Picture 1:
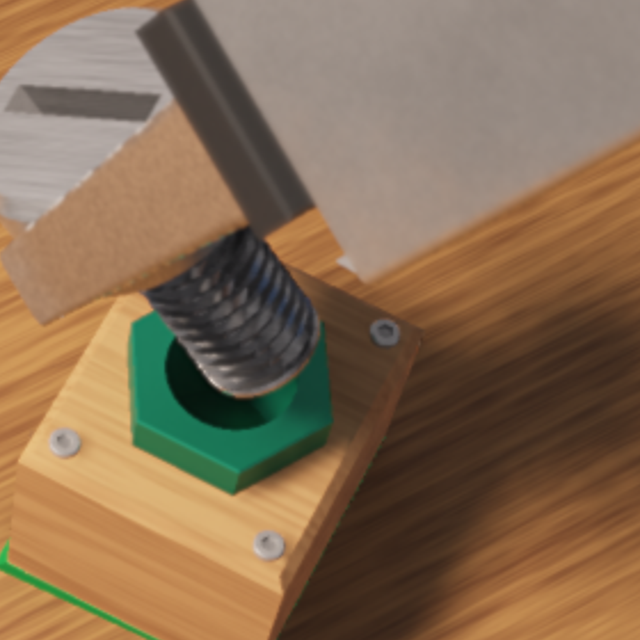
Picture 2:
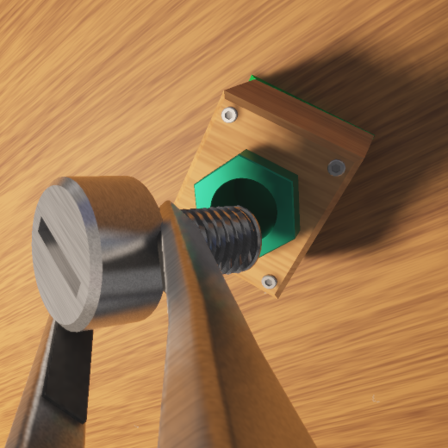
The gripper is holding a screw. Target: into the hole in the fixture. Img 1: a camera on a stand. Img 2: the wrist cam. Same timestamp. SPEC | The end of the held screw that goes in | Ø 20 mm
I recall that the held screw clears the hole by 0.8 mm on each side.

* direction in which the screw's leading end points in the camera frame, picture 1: [0.47, 0.54, 0.70]
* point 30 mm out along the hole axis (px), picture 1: (256, 274)
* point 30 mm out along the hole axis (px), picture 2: (213, 242)
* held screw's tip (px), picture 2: (239, 239)
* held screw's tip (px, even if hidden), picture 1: (264, 346)

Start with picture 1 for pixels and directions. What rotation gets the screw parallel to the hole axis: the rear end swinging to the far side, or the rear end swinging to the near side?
near side

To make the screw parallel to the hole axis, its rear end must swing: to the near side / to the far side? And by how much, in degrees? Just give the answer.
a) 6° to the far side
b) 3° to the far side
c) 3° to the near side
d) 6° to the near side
c
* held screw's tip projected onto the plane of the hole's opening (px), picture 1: (251, 393)
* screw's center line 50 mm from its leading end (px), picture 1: (110, 141)

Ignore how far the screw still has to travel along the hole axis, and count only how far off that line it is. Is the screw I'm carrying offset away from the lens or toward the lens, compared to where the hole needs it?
It's offset toward the lens.

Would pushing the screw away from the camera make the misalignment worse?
No
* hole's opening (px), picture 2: (242, 211)
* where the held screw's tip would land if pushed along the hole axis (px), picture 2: (252, 223)

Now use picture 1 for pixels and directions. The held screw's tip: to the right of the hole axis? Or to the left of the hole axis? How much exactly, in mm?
right, 4 mm

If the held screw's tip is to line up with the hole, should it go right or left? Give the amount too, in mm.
left, 4 mm

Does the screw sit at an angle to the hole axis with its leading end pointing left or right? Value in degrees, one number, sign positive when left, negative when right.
-34

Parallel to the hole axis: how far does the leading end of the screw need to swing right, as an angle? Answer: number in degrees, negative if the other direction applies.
-34
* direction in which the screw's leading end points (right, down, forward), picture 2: [0.86, -0.08, 0.50]
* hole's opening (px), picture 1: (231, 370)
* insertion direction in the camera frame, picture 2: [0.44, -0.34, 0.83]

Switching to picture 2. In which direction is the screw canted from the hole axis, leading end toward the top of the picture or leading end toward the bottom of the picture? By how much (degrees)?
down, 7°

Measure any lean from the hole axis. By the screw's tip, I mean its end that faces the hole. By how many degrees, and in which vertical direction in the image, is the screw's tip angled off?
7° down
